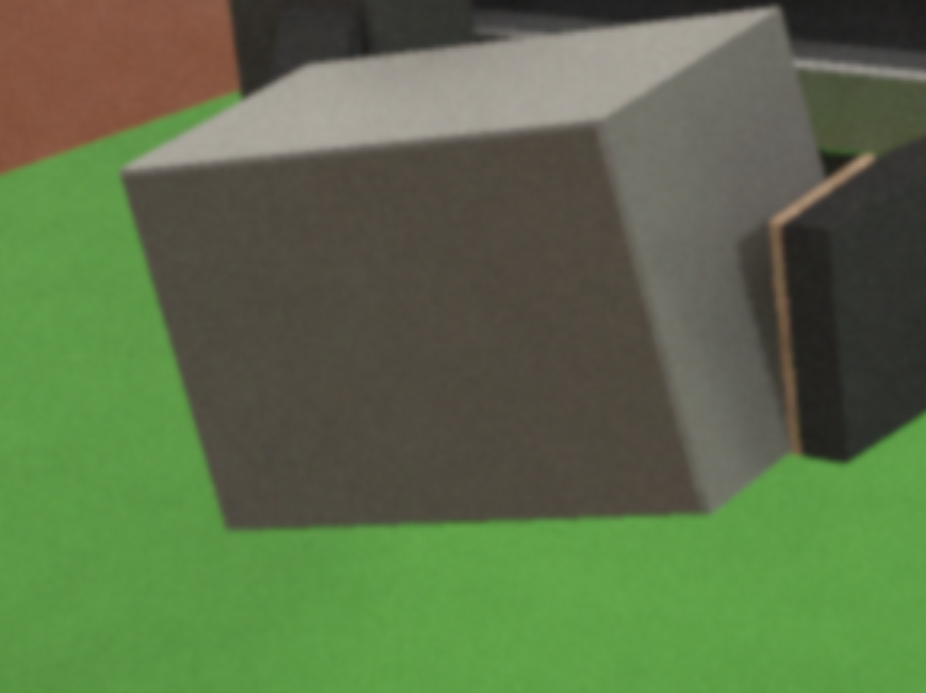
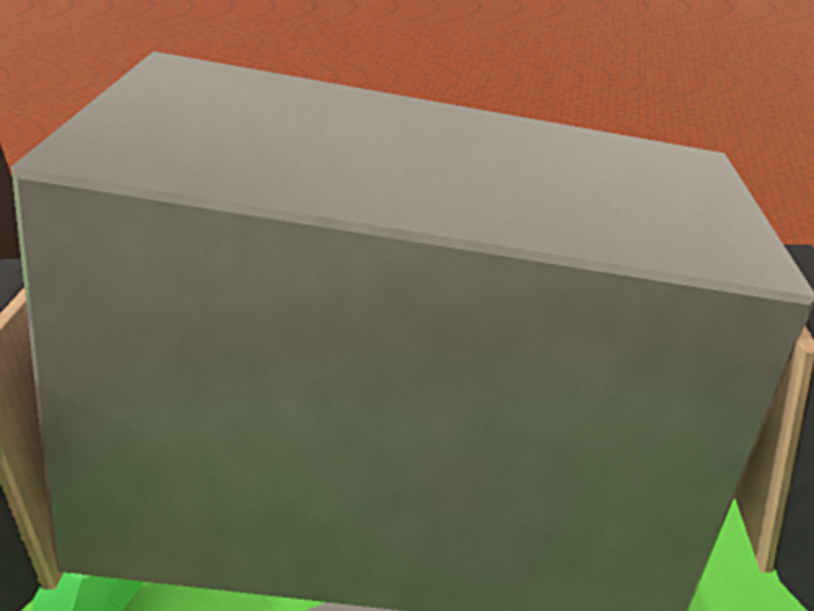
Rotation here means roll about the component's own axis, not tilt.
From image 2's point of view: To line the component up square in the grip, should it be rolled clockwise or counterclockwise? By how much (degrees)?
11° counterclockwise

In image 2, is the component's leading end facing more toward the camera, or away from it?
away

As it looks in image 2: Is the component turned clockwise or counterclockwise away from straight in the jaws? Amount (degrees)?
11° clockwise
